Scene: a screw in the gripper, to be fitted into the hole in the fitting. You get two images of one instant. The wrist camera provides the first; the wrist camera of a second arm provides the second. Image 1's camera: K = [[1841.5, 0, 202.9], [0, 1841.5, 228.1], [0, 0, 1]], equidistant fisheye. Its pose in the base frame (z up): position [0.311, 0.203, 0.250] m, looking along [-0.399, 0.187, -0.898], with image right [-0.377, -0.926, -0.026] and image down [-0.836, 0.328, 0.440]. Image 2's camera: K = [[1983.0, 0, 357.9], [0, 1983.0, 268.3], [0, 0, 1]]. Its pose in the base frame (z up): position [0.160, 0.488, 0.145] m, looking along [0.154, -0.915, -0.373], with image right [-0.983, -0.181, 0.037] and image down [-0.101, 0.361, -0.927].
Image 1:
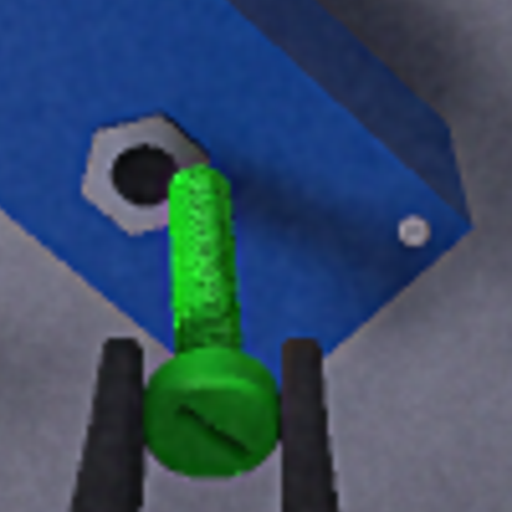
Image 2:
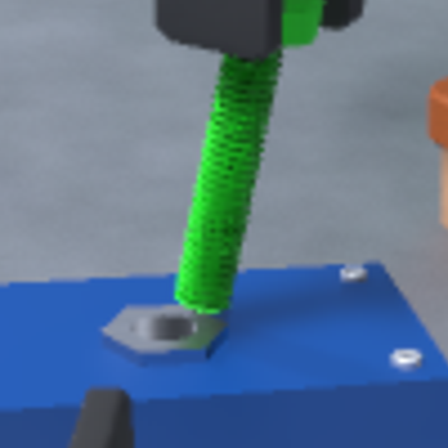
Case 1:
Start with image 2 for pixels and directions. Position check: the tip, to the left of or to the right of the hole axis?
right
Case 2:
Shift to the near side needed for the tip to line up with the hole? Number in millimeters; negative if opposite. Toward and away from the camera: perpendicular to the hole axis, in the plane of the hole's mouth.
5
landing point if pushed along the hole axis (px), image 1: (200,184)
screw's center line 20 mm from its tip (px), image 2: (229,167)
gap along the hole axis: 2 mm
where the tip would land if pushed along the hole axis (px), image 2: (202,313)
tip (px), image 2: (202,300)
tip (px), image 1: (199,190)
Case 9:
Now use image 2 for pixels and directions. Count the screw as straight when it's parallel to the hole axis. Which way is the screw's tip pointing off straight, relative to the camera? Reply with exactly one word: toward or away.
away
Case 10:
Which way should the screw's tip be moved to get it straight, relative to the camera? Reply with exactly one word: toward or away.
toward
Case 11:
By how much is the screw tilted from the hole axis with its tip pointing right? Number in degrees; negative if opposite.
-10
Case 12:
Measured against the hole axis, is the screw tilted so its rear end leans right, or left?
right
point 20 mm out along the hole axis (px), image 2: (164,187)
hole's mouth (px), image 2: (164,327)
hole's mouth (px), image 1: (145,176)
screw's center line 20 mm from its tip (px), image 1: (205,287)
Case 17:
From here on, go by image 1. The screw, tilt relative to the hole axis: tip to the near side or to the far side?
near side
